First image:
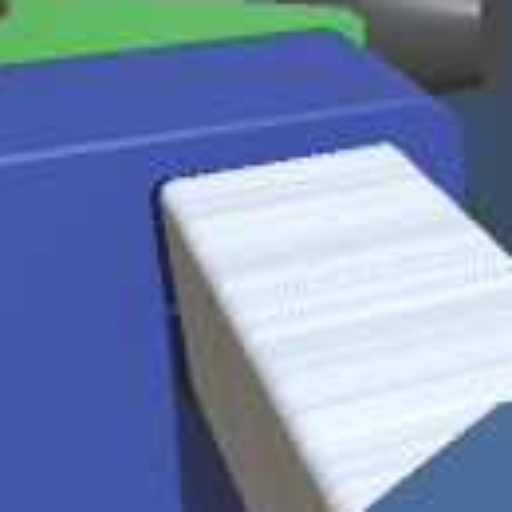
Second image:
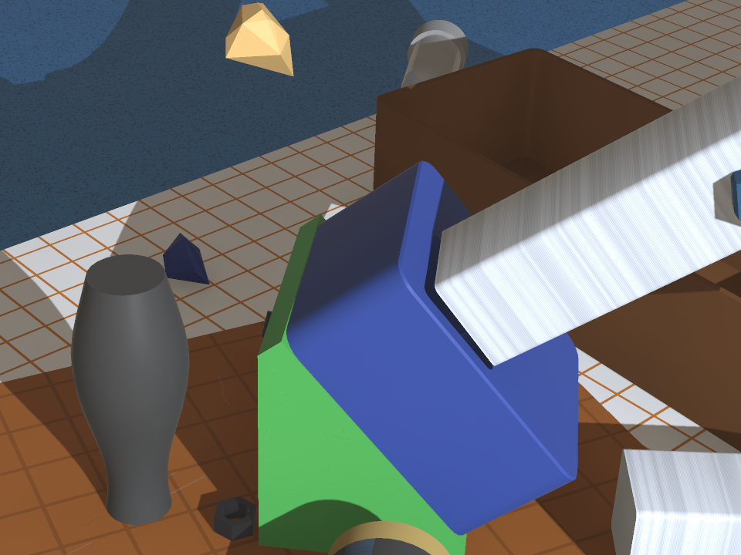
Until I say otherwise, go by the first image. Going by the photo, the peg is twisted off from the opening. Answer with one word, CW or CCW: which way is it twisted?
CCW

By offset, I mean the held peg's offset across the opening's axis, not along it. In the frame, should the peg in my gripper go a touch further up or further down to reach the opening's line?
down

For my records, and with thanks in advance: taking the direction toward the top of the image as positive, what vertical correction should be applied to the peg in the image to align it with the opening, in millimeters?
-1.4 mm

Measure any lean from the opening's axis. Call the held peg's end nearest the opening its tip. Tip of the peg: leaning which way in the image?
Right

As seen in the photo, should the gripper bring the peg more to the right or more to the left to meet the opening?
It should bring it more to the left.
